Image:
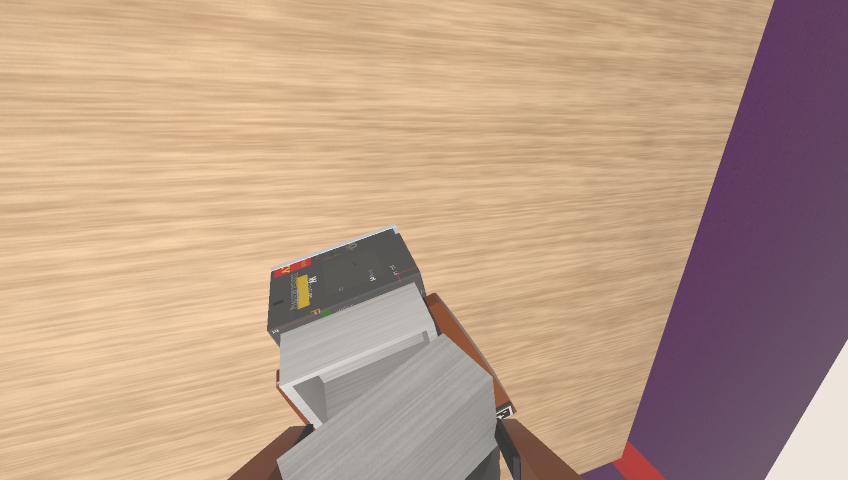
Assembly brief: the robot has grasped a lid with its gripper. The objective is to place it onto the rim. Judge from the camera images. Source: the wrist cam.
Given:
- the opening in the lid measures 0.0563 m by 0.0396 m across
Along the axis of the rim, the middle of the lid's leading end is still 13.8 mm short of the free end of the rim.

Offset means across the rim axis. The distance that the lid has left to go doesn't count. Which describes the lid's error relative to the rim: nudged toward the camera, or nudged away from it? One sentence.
It's nudged away from the camera.

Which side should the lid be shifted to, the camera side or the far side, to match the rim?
The camera side, 4 mm.

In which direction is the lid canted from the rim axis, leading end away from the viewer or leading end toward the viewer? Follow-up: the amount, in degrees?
Away, 4°

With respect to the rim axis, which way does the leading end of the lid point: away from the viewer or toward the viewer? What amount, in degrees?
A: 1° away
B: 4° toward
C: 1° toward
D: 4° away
D

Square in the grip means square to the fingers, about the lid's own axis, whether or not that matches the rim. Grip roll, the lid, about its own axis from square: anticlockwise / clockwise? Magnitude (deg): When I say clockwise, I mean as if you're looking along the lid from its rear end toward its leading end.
Anticlockwise, 13°

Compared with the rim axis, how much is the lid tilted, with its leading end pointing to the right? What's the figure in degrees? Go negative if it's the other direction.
-18
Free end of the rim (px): (375, 383)
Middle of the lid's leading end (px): (386, 422)
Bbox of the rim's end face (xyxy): [279, 322, 449, 437]
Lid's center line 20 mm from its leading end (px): (419, 472)
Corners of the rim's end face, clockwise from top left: (279, 386), (434, 322), (449, 380), (322, 437)
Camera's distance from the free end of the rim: 13.8 cm
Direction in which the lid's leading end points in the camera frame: [-0.60, -0.37, 0.71]
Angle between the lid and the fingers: 45°
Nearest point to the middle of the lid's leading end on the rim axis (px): (383, 417)
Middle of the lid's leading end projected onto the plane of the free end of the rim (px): (377, 388)
